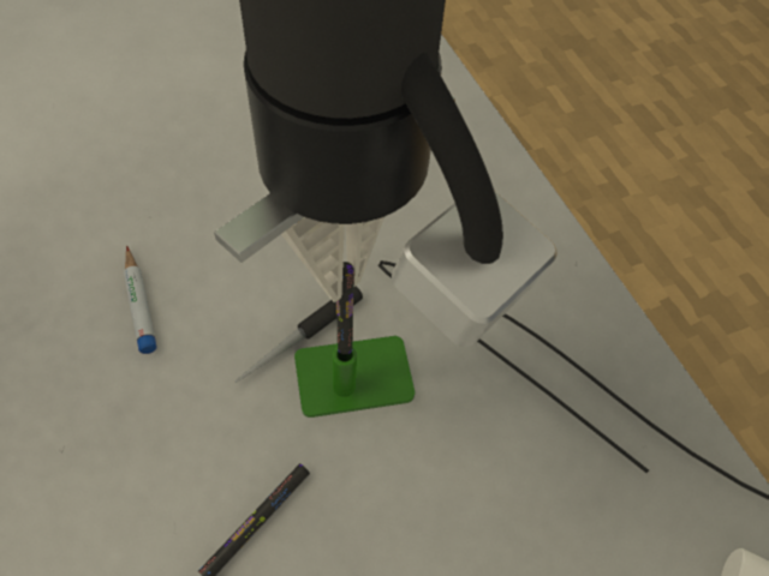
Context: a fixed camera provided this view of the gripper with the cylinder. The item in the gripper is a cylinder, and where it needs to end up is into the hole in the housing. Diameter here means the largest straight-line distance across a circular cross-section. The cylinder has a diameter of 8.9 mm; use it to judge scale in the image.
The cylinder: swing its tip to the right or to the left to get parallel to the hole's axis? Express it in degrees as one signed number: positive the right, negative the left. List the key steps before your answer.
Tip at (345, 347)
50 mm back along its center line: (344, 301)
If it were straight, that would be at (346, 301)
The difference has a component of 1.4 px to the left
At about 1.93 px/mm, that's 1.4 / 1.93 = 0.7 mm
Its rear end leans asin(0.7 / 50) = 1° that way, so its tip points to the right
Answer: -1
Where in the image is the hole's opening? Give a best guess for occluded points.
(344, 354)
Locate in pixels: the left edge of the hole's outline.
(336, 354)
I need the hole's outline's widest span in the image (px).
16
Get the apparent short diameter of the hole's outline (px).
14
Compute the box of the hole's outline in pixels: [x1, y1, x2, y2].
[336, 347, 353, 361]
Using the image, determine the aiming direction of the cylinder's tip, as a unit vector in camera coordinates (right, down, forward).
[-0.04, 0.55, 0.84]
